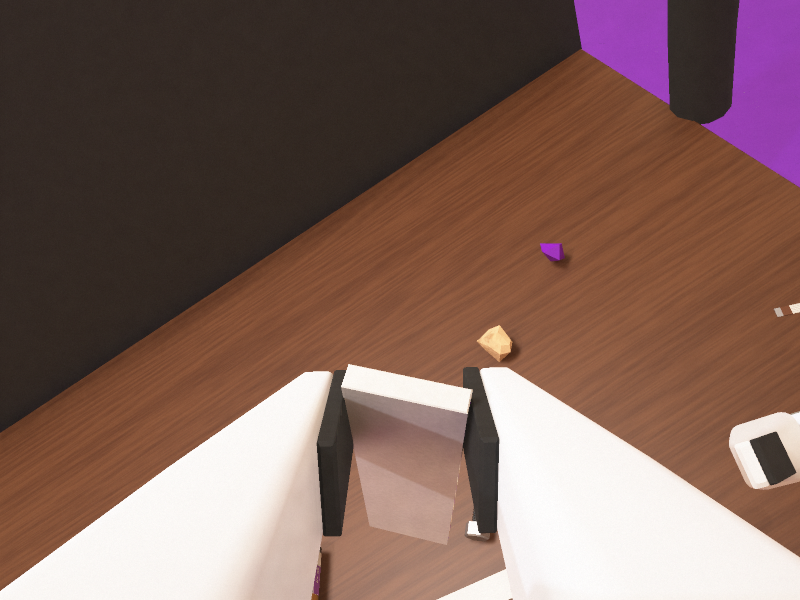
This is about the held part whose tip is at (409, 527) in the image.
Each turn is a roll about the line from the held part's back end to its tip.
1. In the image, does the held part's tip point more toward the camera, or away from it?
Away
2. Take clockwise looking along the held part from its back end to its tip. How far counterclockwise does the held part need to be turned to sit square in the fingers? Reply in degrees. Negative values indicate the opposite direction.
15
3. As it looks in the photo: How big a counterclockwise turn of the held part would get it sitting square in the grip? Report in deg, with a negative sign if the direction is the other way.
15
